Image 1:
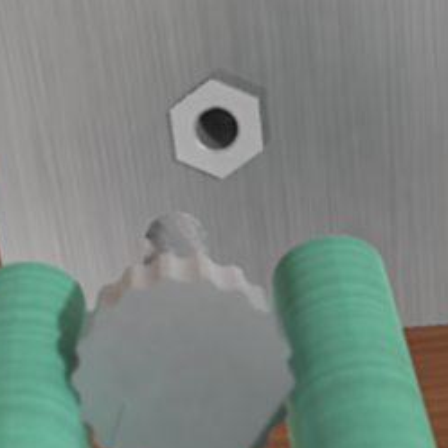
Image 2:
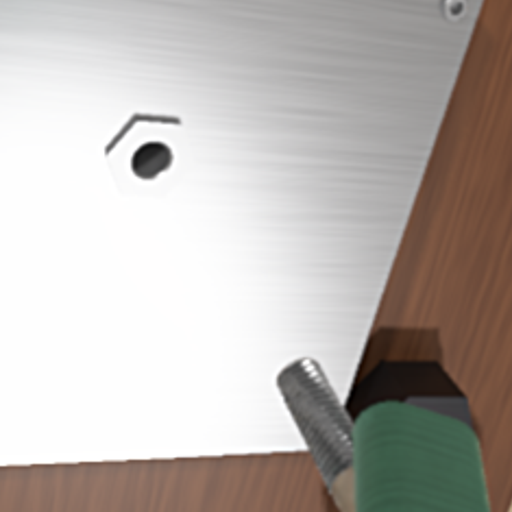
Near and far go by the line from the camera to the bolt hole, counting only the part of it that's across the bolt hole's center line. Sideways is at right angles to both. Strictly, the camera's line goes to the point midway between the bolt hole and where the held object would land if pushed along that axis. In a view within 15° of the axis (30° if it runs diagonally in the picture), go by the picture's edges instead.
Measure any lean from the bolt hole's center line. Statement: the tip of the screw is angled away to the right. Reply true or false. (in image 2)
true
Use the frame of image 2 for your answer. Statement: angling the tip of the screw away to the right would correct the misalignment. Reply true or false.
false
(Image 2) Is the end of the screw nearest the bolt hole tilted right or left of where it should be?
right
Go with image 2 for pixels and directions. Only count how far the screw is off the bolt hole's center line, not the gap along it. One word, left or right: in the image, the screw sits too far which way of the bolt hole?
right
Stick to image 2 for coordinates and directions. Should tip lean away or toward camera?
away
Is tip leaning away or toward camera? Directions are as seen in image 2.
toward
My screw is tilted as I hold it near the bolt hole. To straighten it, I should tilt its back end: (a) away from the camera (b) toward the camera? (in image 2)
b
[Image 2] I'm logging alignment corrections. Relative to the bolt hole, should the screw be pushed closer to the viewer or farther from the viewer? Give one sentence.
It should be pushed closer to the viewer.
